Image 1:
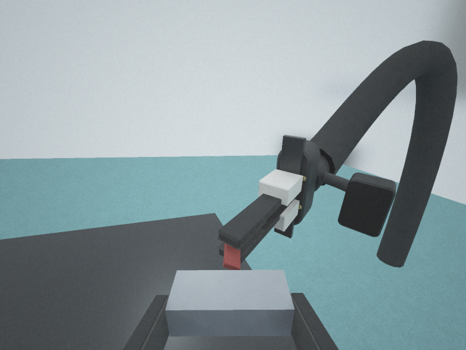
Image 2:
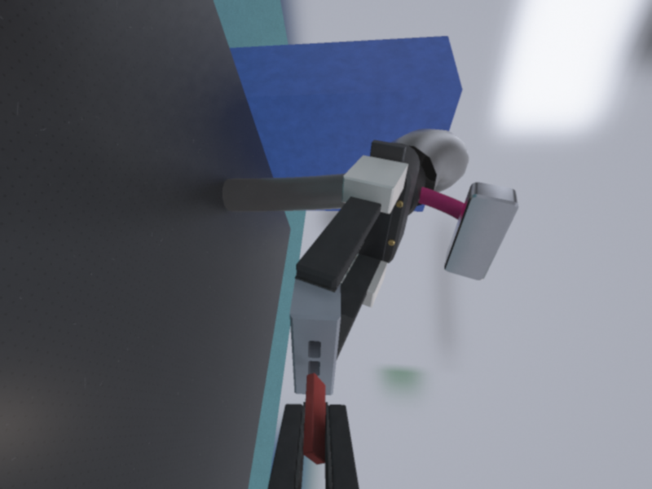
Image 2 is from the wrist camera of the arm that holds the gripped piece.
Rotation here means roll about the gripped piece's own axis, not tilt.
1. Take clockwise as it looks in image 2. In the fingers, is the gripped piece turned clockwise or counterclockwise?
Counterclockwise

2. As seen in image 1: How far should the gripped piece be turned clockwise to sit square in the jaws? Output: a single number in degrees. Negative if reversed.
-27
